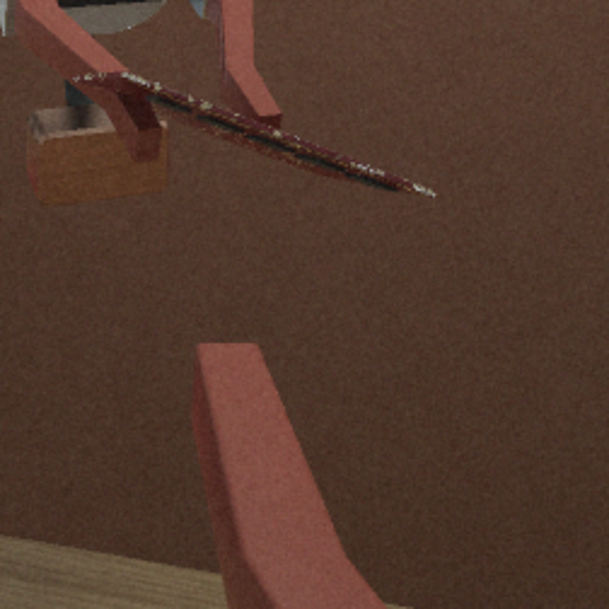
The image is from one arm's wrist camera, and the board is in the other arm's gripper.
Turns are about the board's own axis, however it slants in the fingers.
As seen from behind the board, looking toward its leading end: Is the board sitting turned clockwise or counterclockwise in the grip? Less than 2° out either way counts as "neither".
counterclockwise
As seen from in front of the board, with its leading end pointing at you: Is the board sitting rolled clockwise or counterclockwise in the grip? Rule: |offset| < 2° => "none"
clockwise
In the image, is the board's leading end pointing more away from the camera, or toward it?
toward
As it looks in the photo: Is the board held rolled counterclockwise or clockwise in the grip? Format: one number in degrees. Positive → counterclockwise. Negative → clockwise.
-25
